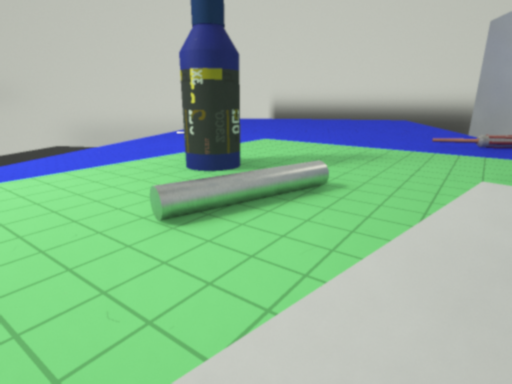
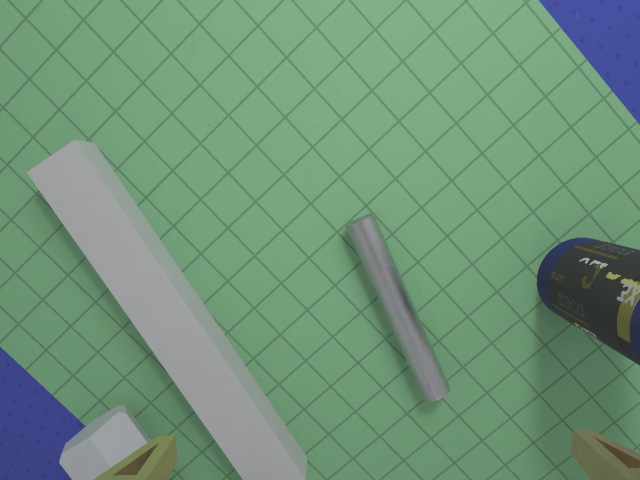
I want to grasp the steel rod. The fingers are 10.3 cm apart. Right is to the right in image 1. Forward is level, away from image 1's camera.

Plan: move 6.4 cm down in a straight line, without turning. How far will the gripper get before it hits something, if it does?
All the way
